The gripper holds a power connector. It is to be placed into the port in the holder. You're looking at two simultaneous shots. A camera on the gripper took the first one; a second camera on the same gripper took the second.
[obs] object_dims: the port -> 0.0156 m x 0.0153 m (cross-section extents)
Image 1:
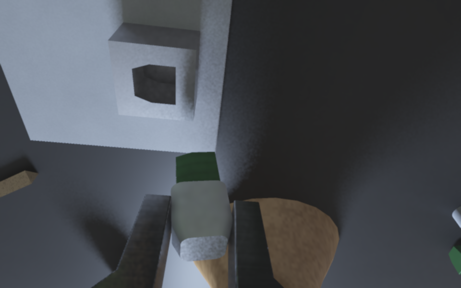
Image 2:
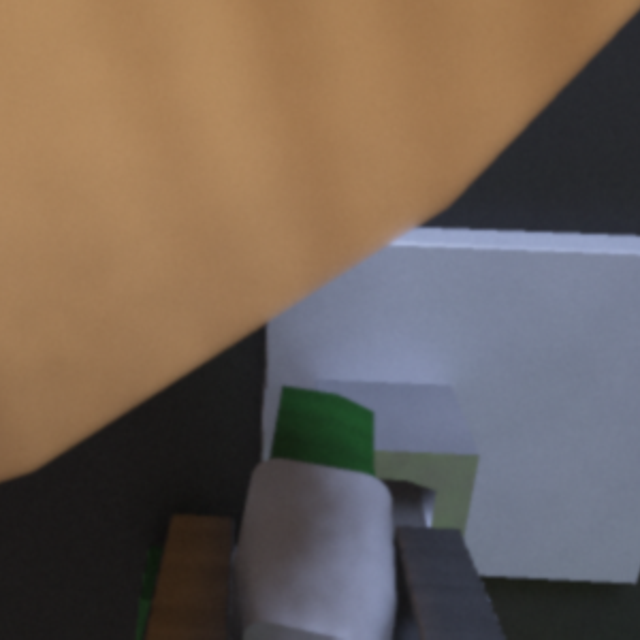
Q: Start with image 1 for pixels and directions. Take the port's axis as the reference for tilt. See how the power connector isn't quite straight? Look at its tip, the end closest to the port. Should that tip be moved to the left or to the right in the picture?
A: Right
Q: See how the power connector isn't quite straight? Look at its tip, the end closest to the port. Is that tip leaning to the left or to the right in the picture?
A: Left
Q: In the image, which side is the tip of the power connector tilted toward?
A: Left
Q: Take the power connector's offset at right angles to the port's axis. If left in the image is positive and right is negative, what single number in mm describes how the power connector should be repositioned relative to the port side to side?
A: +21.5 mm
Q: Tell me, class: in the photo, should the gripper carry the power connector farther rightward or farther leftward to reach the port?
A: It should carry it farther leftward.
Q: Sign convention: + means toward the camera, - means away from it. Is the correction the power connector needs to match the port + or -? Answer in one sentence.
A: The correction is +.
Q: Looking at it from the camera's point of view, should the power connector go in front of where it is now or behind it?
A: front
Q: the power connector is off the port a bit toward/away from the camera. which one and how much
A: away, 25.6 mm
